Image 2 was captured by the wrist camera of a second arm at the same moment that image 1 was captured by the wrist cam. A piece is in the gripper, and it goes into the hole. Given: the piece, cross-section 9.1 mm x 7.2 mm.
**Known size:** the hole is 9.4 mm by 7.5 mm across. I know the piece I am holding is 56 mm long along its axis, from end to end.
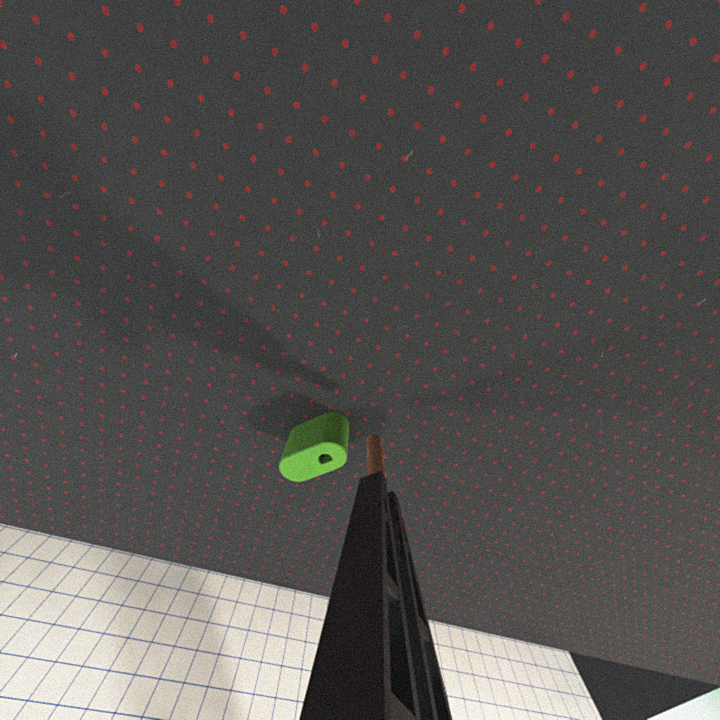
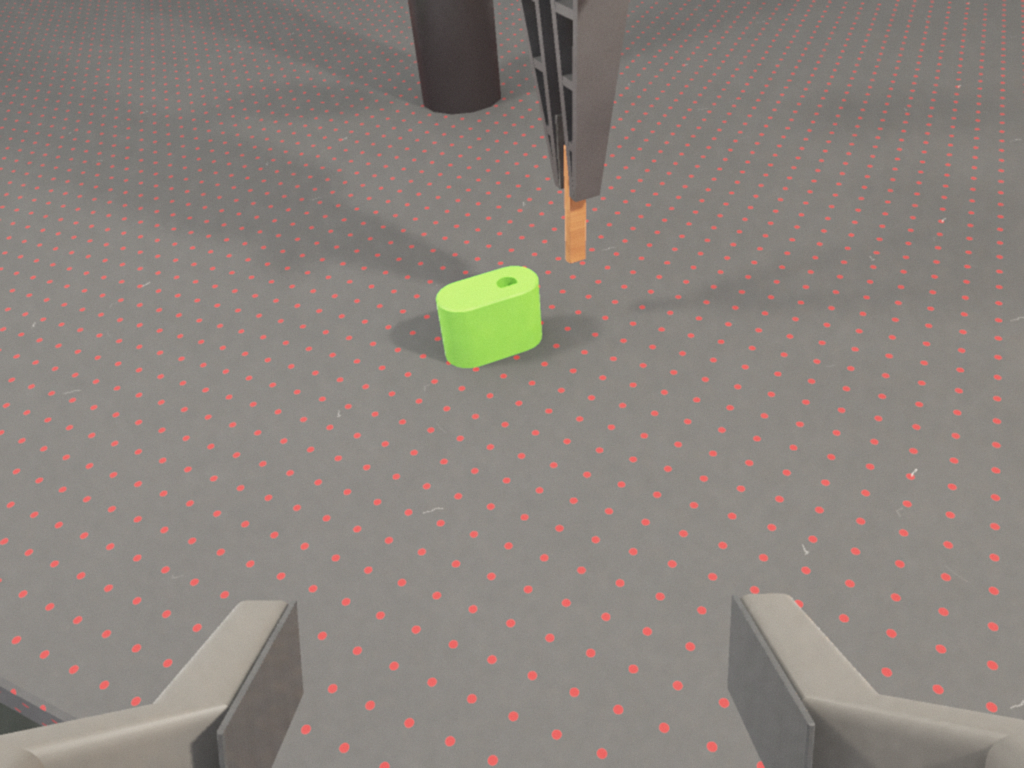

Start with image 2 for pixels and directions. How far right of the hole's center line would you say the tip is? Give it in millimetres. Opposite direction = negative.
+31.4
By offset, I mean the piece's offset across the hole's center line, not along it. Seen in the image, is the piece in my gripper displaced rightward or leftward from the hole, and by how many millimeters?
Rightward, 31.4 mm
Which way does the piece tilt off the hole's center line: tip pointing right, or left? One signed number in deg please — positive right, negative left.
-1
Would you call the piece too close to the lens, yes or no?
No
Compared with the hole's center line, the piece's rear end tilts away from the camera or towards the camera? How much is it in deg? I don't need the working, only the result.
2° towards
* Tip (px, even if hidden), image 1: [373, 439]
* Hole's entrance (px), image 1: [325, 459]
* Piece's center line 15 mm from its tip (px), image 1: [375, 458]
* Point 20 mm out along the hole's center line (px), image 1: [321, 485]
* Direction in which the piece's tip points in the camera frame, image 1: [-0.01, -0.45, 0.89]
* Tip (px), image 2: [575, 259]
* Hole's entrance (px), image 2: [506, 282]
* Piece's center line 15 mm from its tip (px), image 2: [575, 230]
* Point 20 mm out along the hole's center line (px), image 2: [503, 243]
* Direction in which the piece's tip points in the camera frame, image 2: [0.06, 0.73, 0.68]
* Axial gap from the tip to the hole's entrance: 0.2 mm
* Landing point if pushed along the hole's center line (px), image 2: [575, 259]
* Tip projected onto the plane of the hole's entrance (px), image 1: [373, 438]
